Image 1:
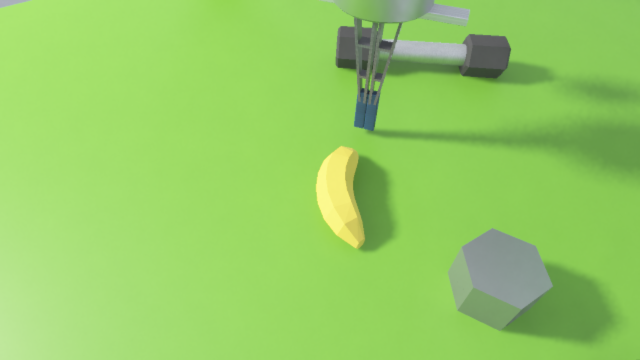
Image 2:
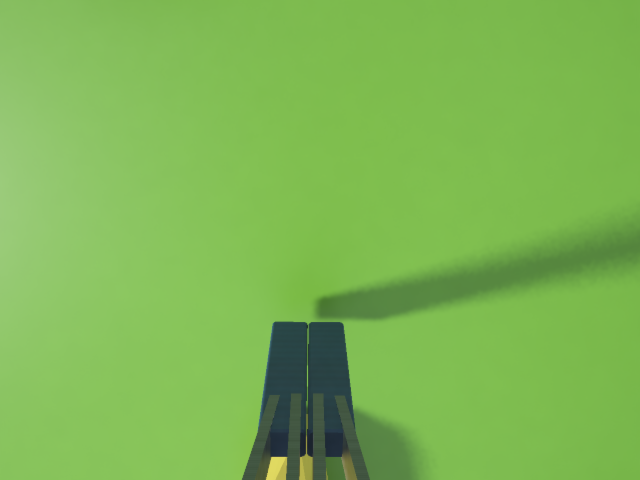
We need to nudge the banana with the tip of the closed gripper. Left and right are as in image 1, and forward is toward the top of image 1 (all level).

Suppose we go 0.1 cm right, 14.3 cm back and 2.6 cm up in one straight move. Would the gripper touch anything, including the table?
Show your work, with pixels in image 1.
Path of the gripper's tip: [364, 126] to [383, 234]
Height above the table: 0.8 cm to 3.3 cm
Nothing is in the way.
Answer: No.
